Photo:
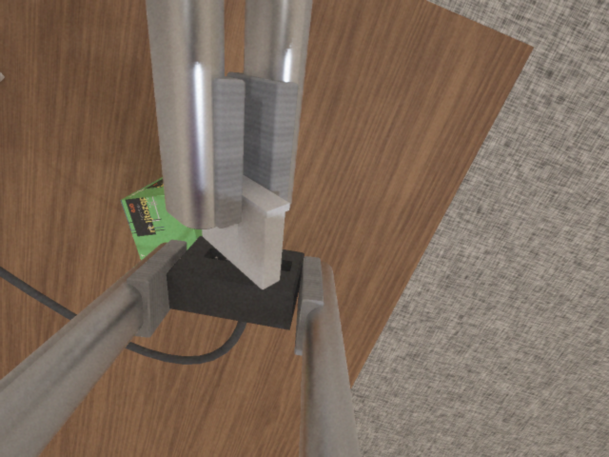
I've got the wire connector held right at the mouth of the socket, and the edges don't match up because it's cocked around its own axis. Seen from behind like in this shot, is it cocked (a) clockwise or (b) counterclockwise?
a
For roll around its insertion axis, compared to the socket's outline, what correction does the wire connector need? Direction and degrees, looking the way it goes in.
Counterclockwise 37°
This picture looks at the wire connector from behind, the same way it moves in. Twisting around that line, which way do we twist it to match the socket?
Counterclockwise.
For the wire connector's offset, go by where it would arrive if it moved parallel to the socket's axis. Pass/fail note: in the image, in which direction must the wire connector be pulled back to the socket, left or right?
Right
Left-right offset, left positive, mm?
3.5 mm
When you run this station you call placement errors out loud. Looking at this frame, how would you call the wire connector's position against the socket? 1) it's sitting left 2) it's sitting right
1
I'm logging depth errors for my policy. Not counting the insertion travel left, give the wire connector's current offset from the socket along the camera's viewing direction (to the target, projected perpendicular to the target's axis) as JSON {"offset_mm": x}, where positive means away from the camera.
{"offset_mm": -16.7}
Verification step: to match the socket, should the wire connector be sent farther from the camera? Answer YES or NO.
YES
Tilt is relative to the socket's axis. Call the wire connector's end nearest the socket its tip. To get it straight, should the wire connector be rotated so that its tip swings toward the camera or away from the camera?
Toward the camera
